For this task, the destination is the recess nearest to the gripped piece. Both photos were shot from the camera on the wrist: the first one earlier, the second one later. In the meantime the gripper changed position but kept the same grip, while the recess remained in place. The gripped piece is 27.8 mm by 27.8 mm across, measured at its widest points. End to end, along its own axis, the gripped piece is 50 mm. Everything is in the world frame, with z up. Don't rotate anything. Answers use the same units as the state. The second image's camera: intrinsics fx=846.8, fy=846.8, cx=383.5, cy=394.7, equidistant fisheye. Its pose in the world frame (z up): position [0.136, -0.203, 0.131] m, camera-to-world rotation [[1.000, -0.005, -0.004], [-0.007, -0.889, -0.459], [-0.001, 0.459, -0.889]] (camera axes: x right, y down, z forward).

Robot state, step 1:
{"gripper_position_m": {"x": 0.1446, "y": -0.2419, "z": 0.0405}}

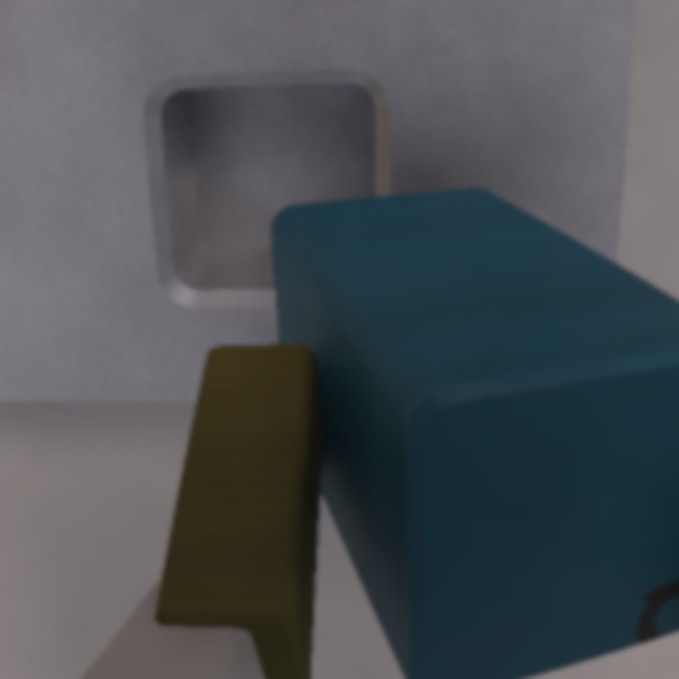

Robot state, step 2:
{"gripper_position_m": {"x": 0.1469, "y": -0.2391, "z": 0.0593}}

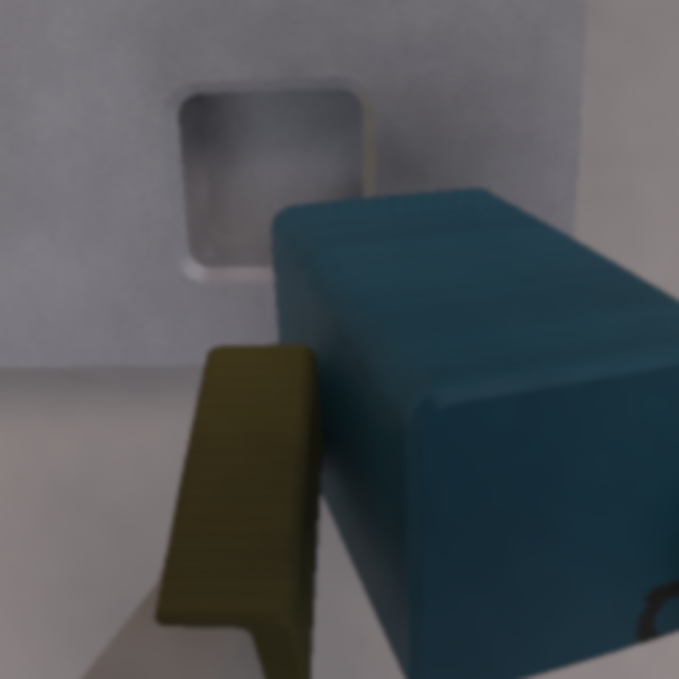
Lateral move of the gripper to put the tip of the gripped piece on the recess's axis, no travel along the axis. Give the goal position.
{"x": 0.1284, "y": -0.2315, "z": 0.0593}
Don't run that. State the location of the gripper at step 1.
{"x": 0.1446, "y": -0.2419, "z": 0.0405}
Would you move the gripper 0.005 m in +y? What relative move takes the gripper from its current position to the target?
{"x": 0.0000, "y": 0.0050, "z": 0.0000}
